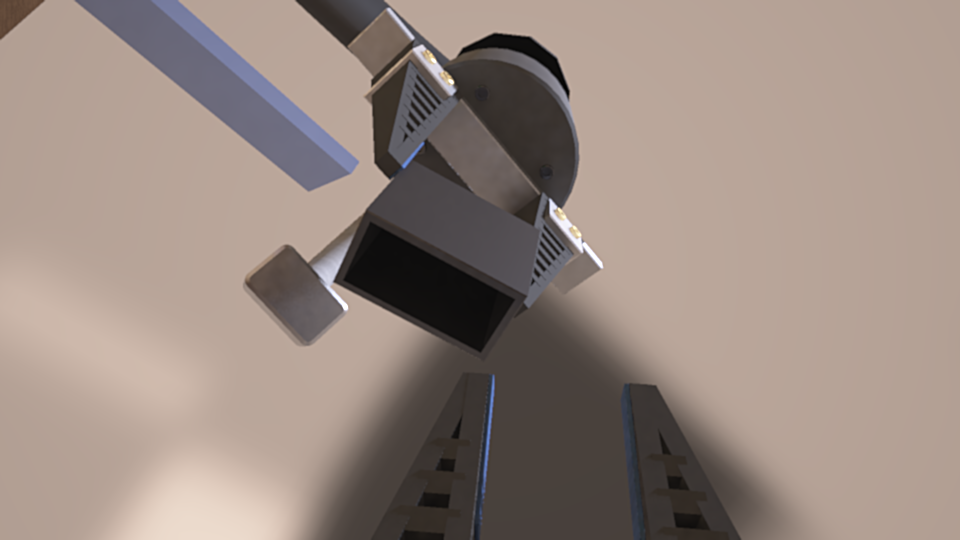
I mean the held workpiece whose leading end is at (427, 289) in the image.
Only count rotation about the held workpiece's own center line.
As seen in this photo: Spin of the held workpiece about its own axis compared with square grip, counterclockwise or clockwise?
counterclockwise
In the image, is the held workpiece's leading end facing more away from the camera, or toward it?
toward
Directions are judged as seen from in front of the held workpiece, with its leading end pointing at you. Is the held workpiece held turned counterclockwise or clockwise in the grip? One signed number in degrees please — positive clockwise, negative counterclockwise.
-22
